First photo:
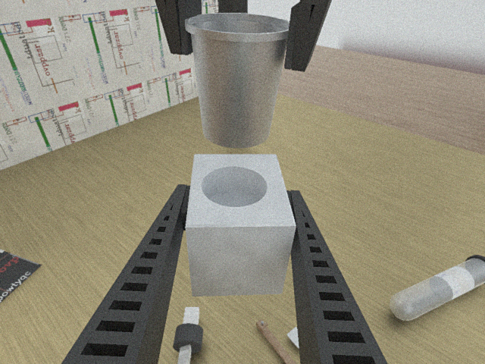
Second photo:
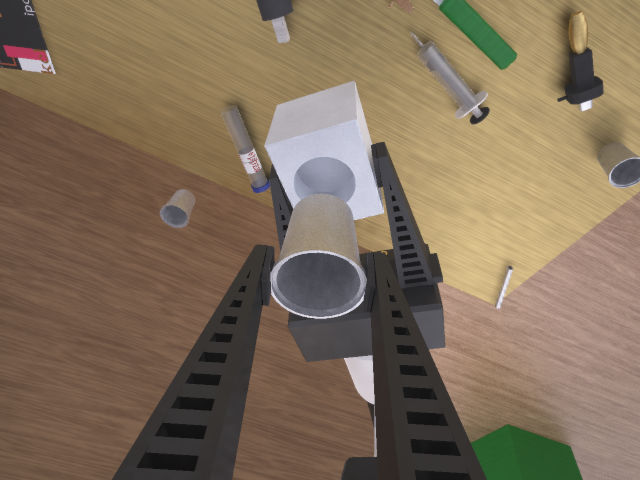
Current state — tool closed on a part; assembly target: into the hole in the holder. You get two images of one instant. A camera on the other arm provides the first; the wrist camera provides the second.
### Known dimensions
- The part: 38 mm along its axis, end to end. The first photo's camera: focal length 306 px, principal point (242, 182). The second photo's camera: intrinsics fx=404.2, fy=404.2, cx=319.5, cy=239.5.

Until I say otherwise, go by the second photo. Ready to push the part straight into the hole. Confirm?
Yes. It's lined up and straight, so push it straight in.
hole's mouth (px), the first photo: (234, 185)
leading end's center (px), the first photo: (236, 131)
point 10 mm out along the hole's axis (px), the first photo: (235, 166)
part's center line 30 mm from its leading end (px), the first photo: (239, 49)
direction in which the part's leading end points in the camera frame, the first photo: [-0.04, 0.80, 0.60]
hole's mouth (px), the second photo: (324, 184)
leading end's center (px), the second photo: (322, 219)
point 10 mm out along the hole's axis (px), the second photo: (323, 196)
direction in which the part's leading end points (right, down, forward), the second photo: [0.04, -0.65, 0.76]
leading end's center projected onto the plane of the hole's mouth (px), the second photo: (324, 184)
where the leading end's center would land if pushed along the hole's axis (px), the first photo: (234, 185)
